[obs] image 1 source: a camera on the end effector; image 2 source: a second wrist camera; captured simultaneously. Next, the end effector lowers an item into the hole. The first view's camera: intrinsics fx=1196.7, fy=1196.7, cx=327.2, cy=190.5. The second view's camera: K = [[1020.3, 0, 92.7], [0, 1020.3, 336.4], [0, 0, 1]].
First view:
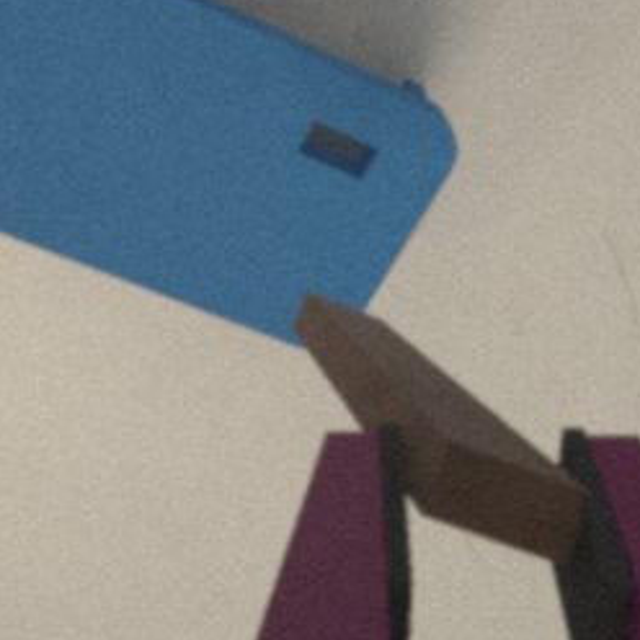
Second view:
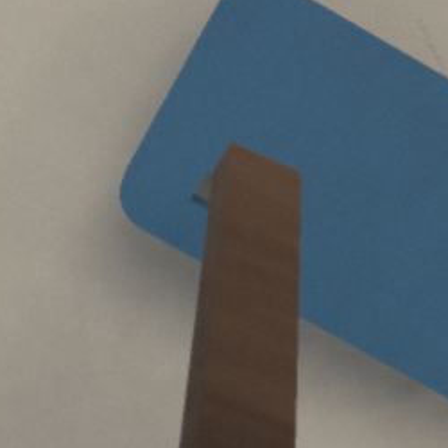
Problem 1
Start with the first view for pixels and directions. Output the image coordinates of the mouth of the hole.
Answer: [338, 150]

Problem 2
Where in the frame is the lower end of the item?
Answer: [336, 323]

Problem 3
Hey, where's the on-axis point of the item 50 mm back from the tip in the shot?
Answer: [424, 417]

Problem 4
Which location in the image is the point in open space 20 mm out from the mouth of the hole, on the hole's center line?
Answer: [354, 217]

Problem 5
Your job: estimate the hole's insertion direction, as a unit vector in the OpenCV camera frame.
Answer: [-0.10, -0.45, 0.89]

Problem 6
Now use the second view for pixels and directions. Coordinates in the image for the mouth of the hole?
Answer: [227, 201]

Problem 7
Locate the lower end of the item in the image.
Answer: [257, 171]

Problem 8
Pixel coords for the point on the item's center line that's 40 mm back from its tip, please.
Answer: [240, 399]

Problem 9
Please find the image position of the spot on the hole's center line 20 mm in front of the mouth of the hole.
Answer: [228, 233]

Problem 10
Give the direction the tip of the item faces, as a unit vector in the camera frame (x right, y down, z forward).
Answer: [0.16, -0.70, 0.69]

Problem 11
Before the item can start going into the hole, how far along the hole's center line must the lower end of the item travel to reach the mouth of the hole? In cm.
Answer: 2.82 cm

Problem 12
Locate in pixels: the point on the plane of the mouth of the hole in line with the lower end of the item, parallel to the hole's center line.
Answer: [250, 134]

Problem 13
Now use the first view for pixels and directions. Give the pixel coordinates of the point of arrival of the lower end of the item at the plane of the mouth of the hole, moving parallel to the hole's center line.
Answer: [316, 217]

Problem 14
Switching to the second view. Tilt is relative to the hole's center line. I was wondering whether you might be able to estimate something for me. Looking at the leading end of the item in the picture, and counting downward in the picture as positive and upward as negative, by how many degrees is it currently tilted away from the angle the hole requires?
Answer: -24°

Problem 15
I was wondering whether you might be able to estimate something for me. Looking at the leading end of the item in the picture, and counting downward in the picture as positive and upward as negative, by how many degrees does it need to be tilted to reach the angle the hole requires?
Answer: +24°

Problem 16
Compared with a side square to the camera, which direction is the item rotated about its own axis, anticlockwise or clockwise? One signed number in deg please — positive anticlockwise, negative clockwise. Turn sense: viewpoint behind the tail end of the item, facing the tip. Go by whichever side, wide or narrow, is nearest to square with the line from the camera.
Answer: -24

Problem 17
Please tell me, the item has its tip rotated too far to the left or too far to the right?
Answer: Too far to the right.

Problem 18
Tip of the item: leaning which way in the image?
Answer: Right

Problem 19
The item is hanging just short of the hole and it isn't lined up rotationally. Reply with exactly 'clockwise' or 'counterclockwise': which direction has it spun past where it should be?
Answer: counterclockwise

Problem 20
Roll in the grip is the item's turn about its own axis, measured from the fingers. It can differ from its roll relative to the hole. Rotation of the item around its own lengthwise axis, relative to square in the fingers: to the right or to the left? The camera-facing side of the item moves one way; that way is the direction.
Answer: Right

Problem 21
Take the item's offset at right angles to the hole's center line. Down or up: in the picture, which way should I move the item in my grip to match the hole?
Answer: down

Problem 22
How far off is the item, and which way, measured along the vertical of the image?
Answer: 10.7 mm toward the top

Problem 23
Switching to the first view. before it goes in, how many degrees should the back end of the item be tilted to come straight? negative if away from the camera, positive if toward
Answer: -23°

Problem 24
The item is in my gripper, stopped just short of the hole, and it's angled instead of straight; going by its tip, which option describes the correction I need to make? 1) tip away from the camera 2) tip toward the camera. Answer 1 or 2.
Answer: 2

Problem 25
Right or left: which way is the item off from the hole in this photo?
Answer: It's off to the left.

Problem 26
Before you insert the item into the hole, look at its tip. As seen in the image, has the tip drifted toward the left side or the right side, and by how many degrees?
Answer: The left side, 7 degrees
